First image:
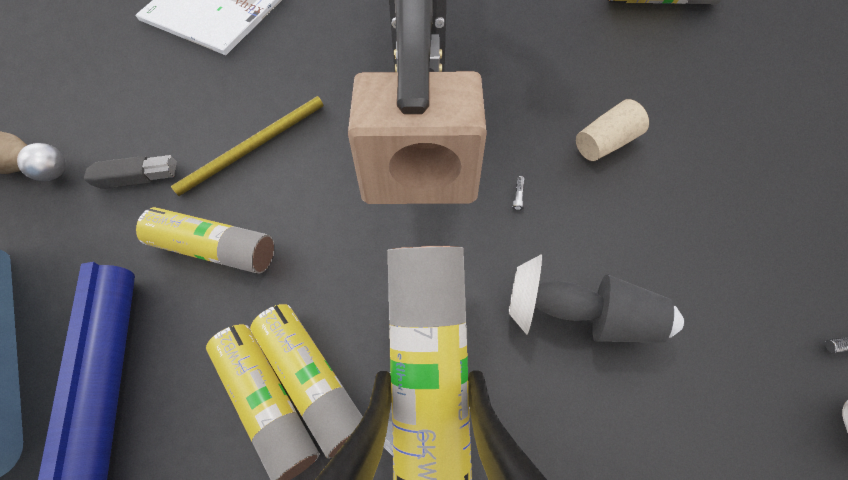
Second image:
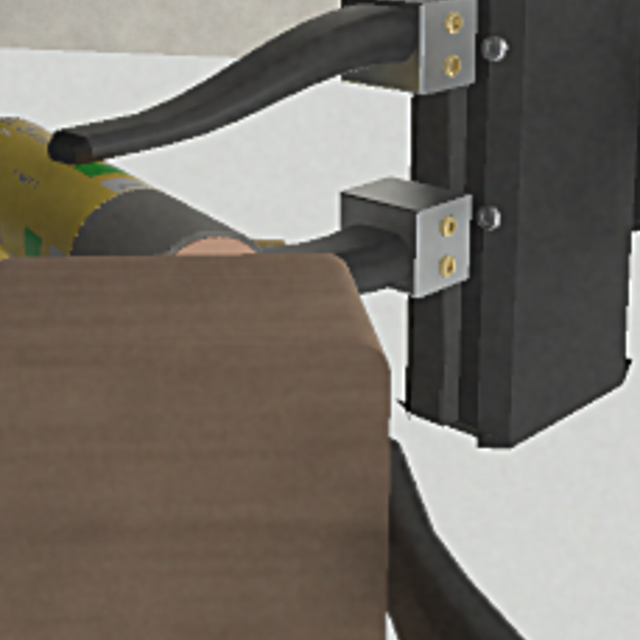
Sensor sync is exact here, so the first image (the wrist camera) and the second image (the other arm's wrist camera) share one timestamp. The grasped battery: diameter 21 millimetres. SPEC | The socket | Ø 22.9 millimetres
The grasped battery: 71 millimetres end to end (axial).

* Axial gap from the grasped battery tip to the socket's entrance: 31 mm
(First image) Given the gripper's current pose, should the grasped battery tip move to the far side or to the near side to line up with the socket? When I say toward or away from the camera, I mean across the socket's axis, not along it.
Far side
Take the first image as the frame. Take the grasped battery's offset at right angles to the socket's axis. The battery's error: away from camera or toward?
Toward the camera.
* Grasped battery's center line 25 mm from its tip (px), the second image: [120, 250]
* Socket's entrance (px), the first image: [425, 168]
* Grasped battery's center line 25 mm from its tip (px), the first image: [428, 339]
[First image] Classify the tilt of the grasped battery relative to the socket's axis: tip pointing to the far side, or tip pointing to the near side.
Near side
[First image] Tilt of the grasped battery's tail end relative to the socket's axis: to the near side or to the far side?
Far side
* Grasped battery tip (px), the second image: [208, 308]
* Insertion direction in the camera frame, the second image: [0.00, 0.19, -0.98]
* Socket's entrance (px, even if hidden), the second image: [191, 415]
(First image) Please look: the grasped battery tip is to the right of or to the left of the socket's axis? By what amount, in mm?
0 mm
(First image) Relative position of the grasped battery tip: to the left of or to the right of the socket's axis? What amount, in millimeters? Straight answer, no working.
0 mm
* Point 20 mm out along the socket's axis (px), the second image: [188, 341]
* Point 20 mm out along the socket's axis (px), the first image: [425, 220]
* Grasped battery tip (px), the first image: [425, 248]
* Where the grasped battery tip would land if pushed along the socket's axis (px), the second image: [218, 414]
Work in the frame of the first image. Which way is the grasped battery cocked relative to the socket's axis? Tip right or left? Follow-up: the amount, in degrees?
Left, 2 degrees
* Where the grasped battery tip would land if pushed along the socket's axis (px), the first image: [425, 162]
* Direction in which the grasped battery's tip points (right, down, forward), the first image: [-0.03, -1.00, 0.06]
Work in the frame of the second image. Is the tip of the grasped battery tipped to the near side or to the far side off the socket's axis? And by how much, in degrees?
Far side, 4 degrees
